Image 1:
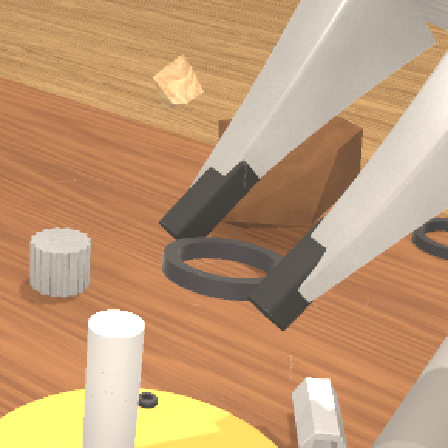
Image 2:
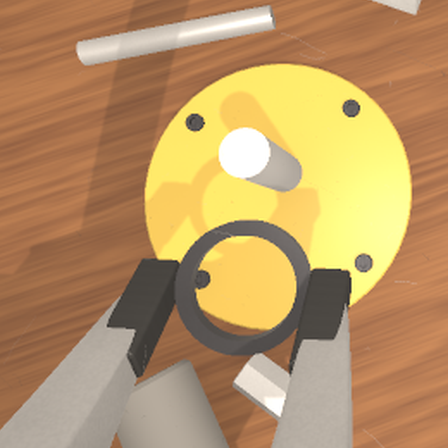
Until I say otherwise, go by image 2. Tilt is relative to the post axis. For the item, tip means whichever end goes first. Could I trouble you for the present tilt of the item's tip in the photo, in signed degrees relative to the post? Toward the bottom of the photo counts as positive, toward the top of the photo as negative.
-6°
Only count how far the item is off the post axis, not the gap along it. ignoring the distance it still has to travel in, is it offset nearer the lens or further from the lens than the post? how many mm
nearer the lens, 7.0 mm
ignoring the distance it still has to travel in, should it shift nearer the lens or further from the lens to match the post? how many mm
further from the lens, 7.0 mm
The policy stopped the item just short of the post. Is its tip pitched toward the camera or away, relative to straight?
Its tip is pitched away from the camera.
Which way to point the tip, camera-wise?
Toward the camera.
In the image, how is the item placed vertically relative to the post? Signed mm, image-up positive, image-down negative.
-32.8 mm
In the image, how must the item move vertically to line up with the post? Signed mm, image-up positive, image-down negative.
+32.8 mm
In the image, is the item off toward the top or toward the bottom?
Bottom
